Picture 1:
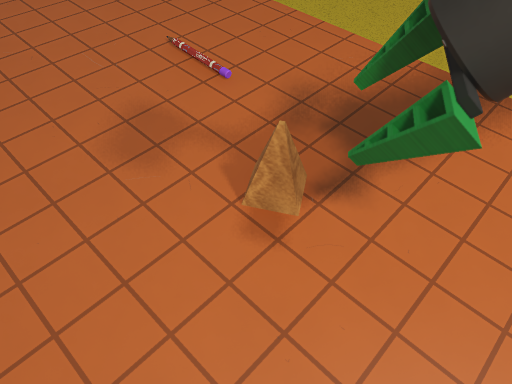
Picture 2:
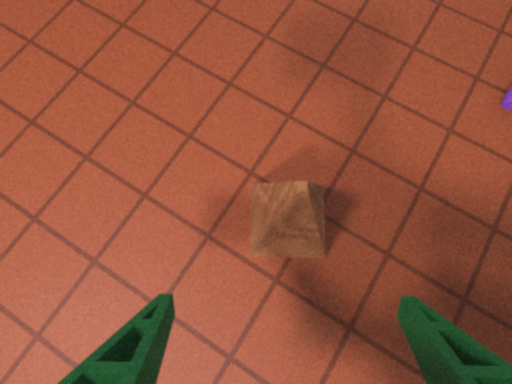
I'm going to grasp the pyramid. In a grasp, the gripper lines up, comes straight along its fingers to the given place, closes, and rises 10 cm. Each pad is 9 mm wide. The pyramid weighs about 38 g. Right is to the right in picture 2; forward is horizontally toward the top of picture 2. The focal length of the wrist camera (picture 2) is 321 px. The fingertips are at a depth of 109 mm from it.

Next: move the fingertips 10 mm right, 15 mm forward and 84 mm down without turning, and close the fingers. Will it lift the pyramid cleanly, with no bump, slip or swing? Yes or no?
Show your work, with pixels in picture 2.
Open fingertips: [226, 271] and [352, 272]
Their height above the table: 10 mm
Way in: clear.
Between the pads: nothing. They close 11 mm short of it.
Answer: No

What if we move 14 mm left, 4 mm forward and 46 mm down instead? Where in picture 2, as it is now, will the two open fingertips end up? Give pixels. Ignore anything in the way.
[168, 291] and [326, 292]

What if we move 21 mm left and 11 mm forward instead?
[116, 269] and [334, 271]
